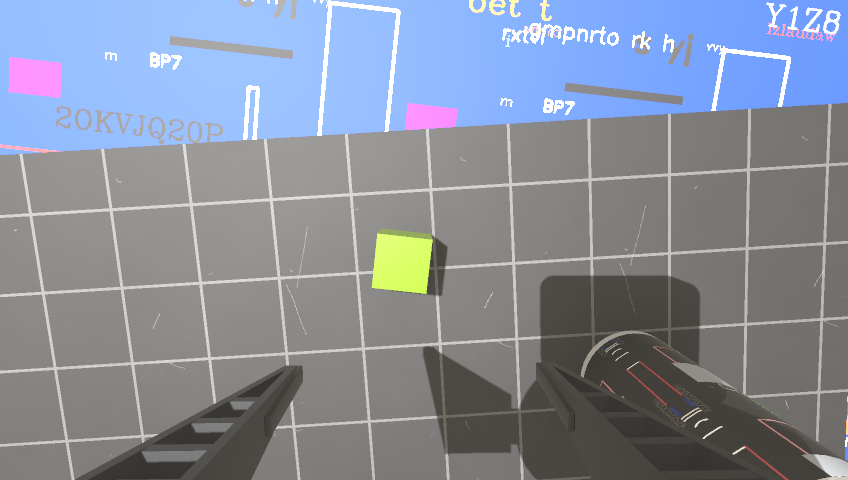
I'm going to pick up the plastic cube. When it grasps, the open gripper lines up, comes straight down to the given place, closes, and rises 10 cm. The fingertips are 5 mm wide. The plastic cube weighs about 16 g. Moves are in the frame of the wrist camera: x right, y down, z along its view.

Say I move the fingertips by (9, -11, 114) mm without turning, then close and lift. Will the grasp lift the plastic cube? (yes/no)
no

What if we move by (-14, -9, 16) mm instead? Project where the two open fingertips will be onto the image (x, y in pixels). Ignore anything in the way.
(269, 328) and (478, 326)

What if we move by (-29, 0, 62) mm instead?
(270, 330) and (429, 328)
